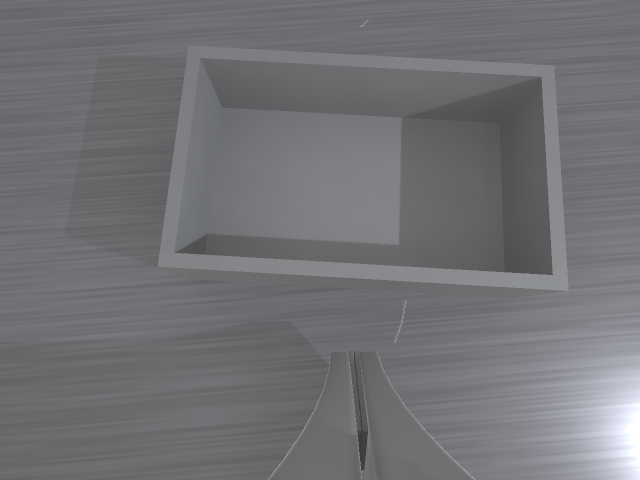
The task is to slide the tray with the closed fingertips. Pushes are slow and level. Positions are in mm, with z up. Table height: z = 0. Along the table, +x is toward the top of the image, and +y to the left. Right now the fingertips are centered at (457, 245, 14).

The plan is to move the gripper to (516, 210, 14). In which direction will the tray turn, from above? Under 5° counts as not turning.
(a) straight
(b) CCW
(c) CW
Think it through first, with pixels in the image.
The push goes from (352, 370) to (458, 181).
In the image, it goes mostly up.
The center of mass is at (359, 184).
The push's line passes right of the center of mass.
Pushing up, right of the center of mass, turns it counterclockwise.
Answer: b
